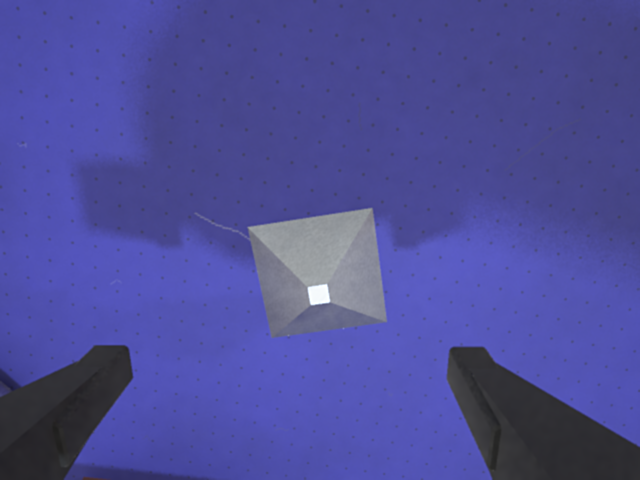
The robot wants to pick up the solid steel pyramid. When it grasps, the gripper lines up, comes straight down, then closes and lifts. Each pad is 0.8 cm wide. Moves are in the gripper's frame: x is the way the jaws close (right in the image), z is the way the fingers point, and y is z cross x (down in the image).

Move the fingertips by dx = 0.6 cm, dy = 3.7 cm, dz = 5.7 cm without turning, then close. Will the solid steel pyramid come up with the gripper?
No

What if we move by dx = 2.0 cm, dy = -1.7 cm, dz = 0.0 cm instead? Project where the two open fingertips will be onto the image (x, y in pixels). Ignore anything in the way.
[197, 304] and [528, 305]

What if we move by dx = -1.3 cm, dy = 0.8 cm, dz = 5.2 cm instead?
[160, 305] and [376, 306]

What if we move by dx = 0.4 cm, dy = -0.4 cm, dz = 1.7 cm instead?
[166, 321] and [445, 322]

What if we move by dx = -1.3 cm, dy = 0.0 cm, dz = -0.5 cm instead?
[75, 373] and [403, 375]

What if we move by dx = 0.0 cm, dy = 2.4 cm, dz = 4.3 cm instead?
[189, 353] and [410, 354]
